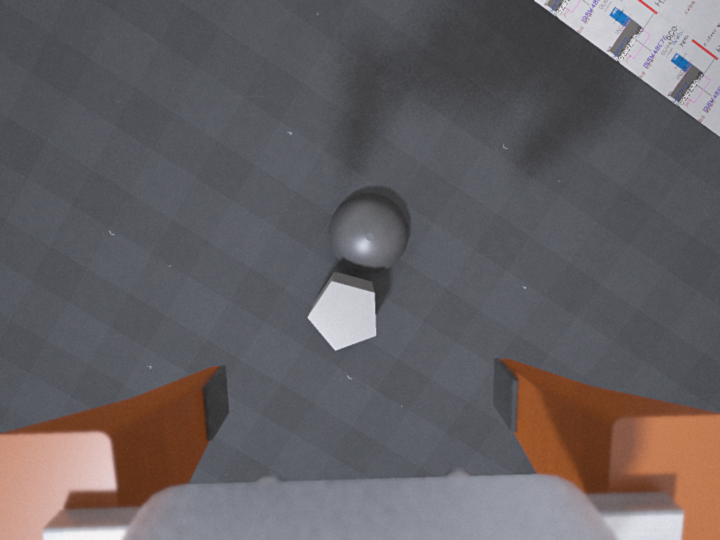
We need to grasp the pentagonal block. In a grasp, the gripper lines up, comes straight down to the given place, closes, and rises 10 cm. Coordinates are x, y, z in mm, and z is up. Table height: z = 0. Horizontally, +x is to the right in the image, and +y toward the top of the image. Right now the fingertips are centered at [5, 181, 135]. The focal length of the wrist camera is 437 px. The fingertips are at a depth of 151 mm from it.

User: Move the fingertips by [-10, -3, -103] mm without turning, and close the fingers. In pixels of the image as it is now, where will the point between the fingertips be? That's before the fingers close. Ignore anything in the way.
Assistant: [341, 316]

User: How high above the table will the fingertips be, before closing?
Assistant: 32 mm

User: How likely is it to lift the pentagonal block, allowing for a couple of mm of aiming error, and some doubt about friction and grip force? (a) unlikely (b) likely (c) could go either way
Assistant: b
